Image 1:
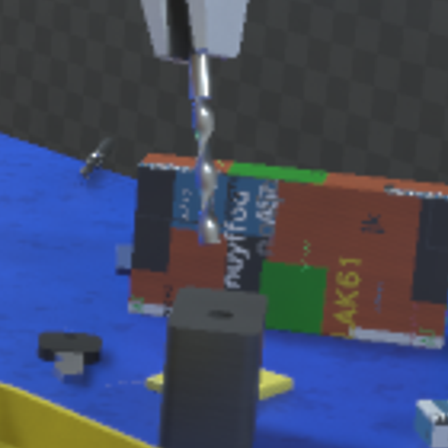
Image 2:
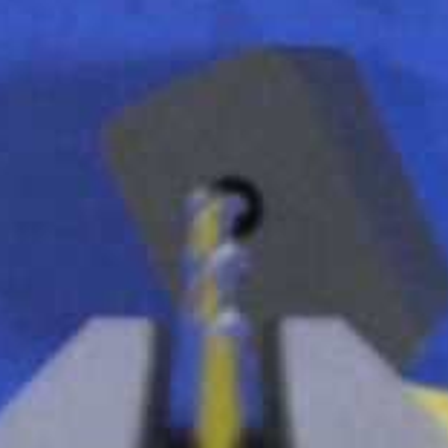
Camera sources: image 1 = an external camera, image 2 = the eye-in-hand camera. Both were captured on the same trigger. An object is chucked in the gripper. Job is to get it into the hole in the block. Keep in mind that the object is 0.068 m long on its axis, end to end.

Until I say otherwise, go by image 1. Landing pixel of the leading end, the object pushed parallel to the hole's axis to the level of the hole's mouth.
(203, 314)
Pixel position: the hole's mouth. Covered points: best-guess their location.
(220, 314)
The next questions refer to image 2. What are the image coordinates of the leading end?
(216, 202)
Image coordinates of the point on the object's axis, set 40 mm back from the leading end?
(216, 384)
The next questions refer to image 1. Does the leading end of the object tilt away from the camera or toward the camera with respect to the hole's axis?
toward
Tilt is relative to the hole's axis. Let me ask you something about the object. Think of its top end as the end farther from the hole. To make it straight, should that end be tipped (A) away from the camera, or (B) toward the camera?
B
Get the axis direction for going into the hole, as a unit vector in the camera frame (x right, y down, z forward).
[-0.07, 0.96, 0.29]
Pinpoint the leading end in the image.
(209, 243)
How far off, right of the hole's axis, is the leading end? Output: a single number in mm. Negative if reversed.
-4.5
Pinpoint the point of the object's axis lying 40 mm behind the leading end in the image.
(201, 89)
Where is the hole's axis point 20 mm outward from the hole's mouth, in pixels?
(226, 240)
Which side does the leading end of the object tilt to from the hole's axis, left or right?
right
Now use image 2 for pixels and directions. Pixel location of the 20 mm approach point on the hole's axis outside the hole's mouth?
(177, 230)
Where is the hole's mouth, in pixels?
(232, 207)
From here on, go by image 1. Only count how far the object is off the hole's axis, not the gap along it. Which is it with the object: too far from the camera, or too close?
Too close to the camera, 0.6 mm.
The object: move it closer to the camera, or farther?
Farther
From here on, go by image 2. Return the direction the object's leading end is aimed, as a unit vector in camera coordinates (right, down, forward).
[0.00, -0.46, 0.89]
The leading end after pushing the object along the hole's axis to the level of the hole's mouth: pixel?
(264, 184)
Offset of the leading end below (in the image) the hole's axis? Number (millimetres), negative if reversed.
-1.1
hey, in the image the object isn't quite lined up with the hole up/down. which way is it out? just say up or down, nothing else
up
